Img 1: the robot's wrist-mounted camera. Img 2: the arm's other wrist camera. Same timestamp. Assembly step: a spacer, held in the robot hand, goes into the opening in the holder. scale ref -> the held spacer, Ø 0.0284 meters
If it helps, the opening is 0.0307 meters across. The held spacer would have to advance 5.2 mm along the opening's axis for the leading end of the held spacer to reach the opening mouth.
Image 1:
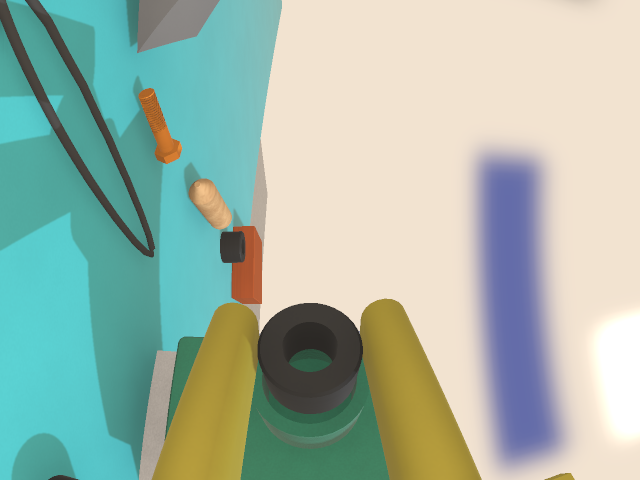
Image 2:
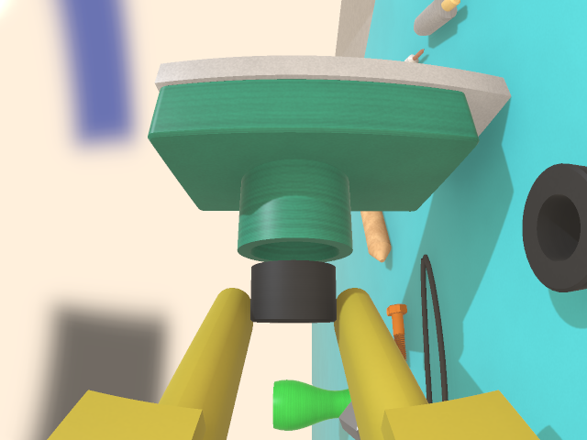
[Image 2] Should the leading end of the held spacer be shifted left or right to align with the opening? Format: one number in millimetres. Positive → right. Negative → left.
0.5
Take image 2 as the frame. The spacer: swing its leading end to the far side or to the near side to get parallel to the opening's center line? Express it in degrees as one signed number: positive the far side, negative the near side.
0
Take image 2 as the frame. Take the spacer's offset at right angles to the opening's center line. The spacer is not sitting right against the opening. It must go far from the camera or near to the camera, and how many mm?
Near to the camera, by 0.8 mm.
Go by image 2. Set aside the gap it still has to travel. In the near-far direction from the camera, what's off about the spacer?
It's too far from the camera.
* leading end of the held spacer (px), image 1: (310, 370)
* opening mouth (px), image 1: (309, 378)
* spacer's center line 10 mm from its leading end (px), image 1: (310, 358)
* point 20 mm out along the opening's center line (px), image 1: (308, 353)
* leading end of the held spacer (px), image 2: (293, 268)
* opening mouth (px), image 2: (295, 253)
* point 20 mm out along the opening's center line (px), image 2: (295, 312)
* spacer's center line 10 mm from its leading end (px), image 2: (293, 297)
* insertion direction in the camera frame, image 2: [0.00, -0.95, 0.32]
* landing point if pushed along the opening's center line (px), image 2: (293, 253)
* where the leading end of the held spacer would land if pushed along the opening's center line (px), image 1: (310, 376)
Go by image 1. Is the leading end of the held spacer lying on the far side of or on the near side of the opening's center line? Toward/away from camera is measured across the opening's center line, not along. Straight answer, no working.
far side
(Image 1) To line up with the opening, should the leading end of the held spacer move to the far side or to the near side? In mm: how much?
0.8 mm to the near side
